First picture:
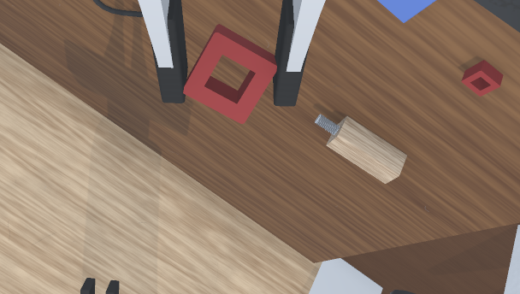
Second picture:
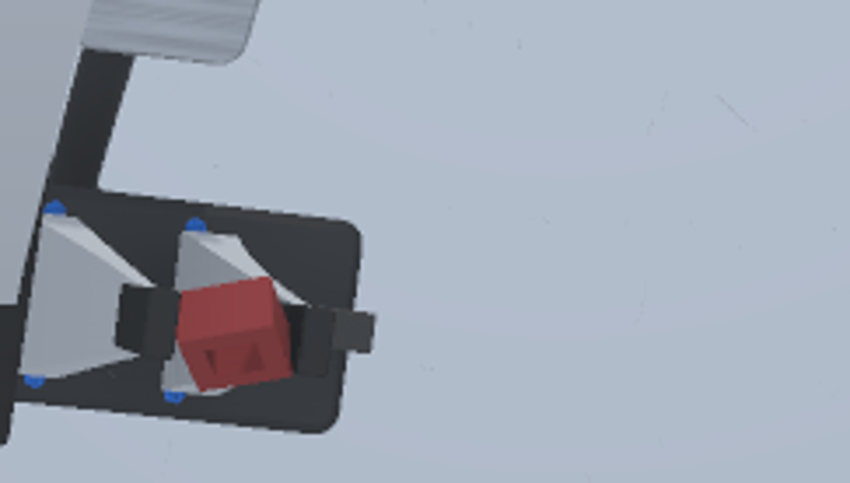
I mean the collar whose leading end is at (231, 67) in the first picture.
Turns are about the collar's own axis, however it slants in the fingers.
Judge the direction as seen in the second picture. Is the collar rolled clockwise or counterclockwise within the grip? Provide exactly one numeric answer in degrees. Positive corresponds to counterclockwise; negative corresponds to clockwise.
28
